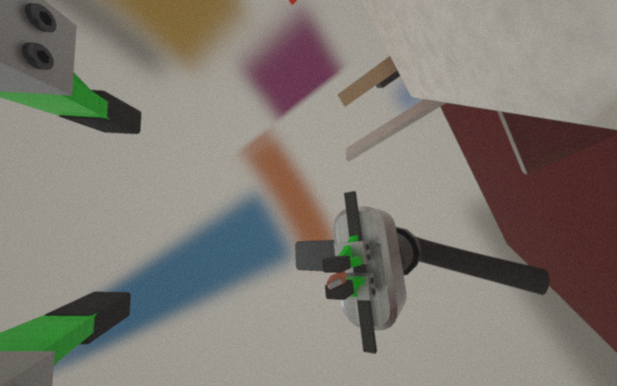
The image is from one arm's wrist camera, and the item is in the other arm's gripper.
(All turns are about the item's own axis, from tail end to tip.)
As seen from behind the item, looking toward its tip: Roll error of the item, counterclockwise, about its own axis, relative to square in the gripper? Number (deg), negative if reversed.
-20

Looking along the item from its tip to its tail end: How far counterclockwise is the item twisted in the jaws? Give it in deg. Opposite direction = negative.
20

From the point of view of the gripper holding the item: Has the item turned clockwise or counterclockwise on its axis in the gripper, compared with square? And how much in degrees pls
20 degrees clockwise

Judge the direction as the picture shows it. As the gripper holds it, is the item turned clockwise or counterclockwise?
Counterclockwise
